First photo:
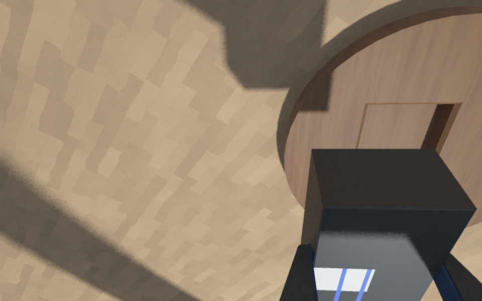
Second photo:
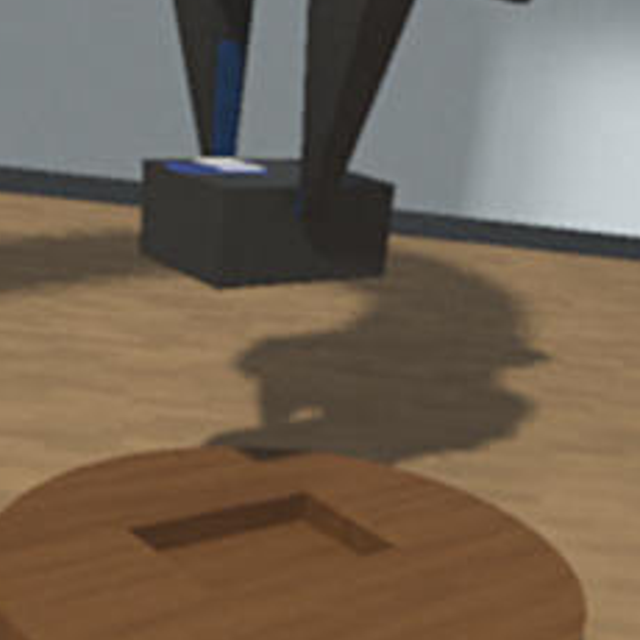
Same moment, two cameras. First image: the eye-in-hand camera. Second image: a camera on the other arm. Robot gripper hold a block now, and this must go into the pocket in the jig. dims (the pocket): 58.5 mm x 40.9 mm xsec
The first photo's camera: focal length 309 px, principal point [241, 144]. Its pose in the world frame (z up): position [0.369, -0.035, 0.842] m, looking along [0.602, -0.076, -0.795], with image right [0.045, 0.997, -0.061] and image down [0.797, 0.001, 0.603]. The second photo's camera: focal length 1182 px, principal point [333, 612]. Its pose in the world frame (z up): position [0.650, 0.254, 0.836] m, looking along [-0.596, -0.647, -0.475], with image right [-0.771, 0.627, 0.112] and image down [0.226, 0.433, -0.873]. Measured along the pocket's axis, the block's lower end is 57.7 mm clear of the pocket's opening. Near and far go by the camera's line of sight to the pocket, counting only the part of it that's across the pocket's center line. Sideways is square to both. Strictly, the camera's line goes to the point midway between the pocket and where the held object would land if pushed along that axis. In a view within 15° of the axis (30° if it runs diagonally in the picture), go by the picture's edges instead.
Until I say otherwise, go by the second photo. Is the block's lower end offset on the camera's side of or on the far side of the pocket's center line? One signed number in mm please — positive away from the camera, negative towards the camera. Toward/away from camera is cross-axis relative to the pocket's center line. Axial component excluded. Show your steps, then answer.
The second photo: leading end at [263, 266], pocket at [265, 532]
The first photo: leading end at [356, 207], pocket at [396, 153]
Let g be the gap along the axis, d the offset away from the second photo's camera, and s the offset to the right in the second photo
s ≈ -6.8 mm
In the second photo it looks 70.5 mm out along the axis: 0.91 g + 0.42 d + 0.01 s = 70.5
In the first photo it looks 11.9 mm out along the axis: 0.69 g - 0.68 d - 0.23 s = 11.9
Solving: g = 57.6 mm, d = 43.2 mm
Answer: 43.2
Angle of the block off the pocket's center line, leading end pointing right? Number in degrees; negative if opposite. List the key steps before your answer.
Leading end at [263, 266]
20 mm back along its center line: [269, 188]
If it were straight, that would be at [269, 188]
The difference has a component of 0.2 px left
At about 3.87 px/mm, that's 0.2 / 3.87 = 0.1 mm
Its back end leans asin(0.1 / 20) = 0° that way
Answer: 0
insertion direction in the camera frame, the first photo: [0.06, -0.60, 0.80]
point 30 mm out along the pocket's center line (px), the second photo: [276, 422]
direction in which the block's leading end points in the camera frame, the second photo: [-0.11, 0.87, 0.48]
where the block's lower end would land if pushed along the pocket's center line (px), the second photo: [246, 467]
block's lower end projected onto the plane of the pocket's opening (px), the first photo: [329, 120]
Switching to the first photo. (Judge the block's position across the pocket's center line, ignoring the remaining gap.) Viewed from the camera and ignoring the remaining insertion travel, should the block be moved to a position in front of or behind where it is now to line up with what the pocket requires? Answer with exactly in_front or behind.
behind
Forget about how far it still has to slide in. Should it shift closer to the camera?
No
